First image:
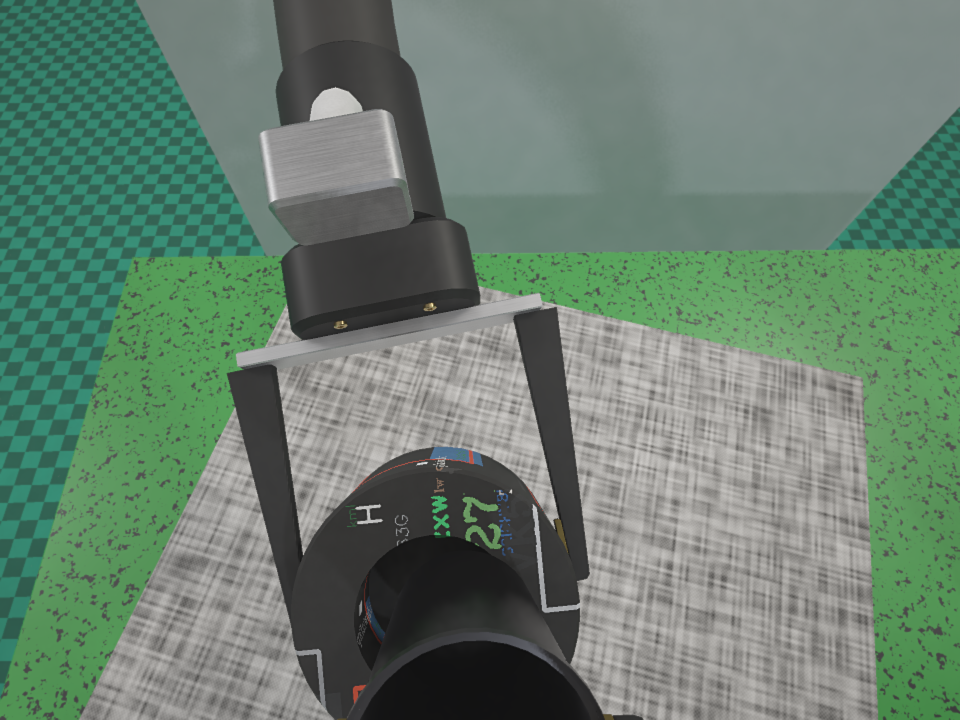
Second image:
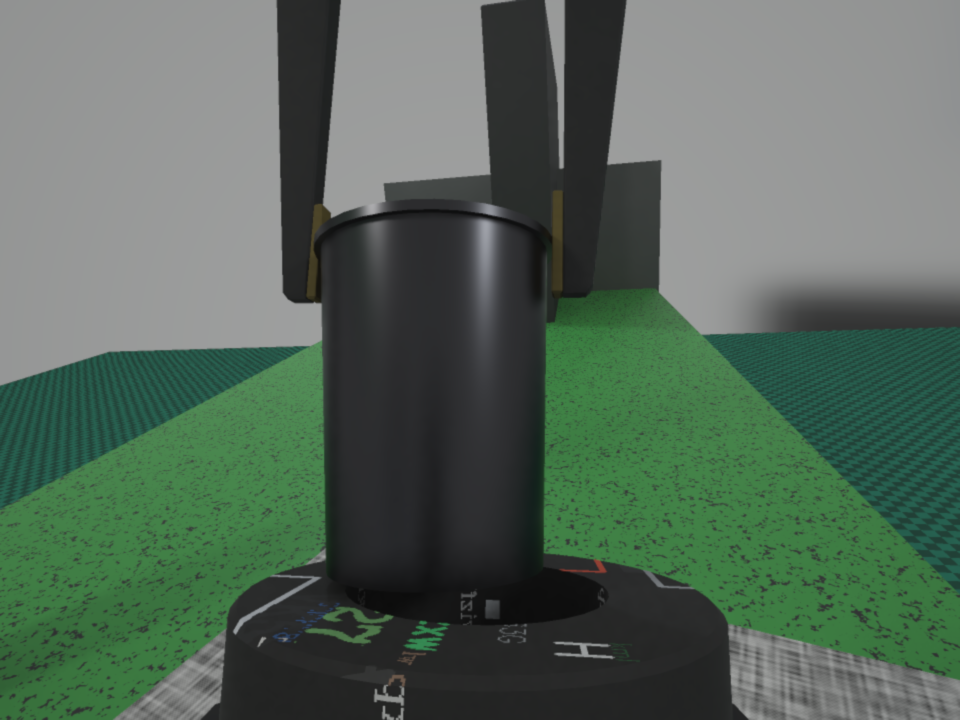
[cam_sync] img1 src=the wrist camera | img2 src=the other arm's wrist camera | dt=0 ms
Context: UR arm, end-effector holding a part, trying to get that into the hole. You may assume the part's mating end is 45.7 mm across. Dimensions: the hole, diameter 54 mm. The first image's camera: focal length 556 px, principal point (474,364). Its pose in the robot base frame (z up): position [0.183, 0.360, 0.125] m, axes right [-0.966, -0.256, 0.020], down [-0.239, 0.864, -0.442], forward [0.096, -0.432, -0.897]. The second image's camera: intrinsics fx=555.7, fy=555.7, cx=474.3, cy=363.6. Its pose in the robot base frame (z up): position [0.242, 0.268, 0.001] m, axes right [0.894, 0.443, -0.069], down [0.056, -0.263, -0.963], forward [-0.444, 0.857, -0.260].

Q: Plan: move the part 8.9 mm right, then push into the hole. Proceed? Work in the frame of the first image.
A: Not yet. That move goes the wrong way. Move the part 8.9 mm left. Then guide it straight in.

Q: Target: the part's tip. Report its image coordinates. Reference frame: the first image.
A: (464,622)

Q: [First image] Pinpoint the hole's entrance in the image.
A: (437,618)

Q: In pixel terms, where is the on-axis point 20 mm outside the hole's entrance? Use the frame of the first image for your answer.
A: (434,648)

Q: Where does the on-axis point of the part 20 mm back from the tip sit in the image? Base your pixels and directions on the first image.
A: (466,652)

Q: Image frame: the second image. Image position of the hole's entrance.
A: (476,585)

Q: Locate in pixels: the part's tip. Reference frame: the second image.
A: (436,565)

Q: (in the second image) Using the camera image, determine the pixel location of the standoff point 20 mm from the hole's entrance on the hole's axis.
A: (478,488)

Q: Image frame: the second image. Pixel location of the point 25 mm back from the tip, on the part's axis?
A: (435,447)

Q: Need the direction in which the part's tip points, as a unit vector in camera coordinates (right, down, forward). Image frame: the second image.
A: [0.01, 0.99, -0.15]

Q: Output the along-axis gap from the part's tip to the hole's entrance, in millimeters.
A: 3.7

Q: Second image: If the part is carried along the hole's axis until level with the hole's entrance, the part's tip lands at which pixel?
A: (435,583)

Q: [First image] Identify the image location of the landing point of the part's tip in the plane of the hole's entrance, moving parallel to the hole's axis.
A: (464,617)
